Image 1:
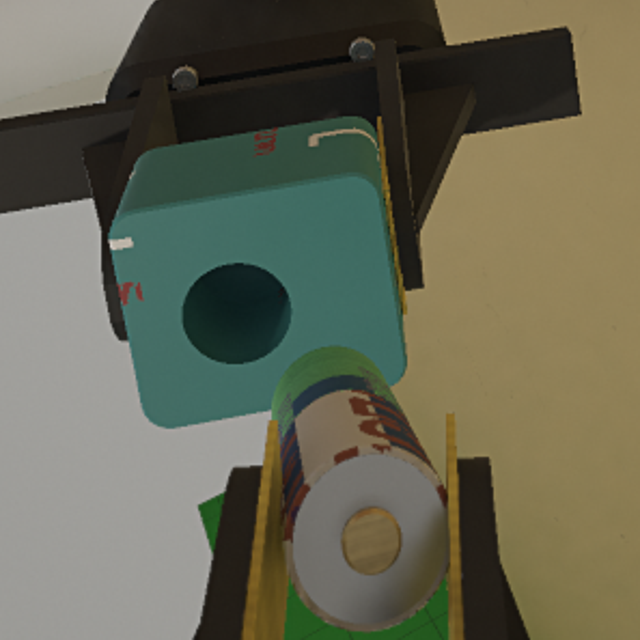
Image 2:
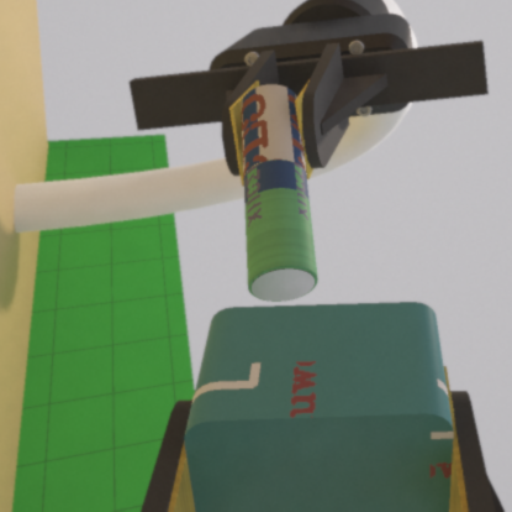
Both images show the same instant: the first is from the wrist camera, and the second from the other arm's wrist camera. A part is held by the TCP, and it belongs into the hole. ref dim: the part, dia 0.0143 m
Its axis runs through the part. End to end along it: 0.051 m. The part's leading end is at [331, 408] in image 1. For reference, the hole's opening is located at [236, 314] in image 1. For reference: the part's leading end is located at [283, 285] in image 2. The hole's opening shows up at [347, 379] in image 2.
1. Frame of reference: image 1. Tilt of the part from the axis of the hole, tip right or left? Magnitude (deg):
2° left
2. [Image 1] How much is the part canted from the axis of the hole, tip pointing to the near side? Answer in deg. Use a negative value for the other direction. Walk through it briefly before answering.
If it were straight, the part would be seen about 33° from end-on
It's seen about 12° from end-on
Its rear end leans 33 - 12 = 21° to the near side, so its tip points to the far side
Answer: -21
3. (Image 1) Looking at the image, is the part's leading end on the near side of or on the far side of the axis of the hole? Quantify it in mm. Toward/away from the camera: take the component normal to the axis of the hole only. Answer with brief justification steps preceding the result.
Image 1: tip at [331, 408], hole at [236, 314]
Image 2: tip at [283, 285], hole at [347, 379]
Let g be the gap along the axis, d the offset away from image 1's camera, and s the offset to the right in image 1
s ≈ 12.9 mm
In image 1 it looks 9.5 mm out along the axis: 0.49 g + 0.87 d - 0.06 s = 9.5
In image 2 it looks 17.6 mm out along the axis: 0.75 g - 0.64 d - 0.17 s = 17.6
Solving: g = 24.6 mm, d = -2.1 mm
Answer: 2.1 mm to the near side
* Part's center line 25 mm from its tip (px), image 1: [347, 461]
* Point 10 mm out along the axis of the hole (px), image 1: [231, 353]
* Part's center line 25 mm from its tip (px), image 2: [275, 184]
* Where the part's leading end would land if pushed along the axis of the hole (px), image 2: [271, 386]
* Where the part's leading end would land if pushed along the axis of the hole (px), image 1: [331, 303]
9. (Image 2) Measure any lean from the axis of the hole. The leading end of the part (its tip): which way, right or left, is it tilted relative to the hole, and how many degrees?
Right, 9°
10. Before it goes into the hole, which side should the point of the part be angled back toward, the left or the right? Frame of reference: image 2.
It should be angled back toward the left.
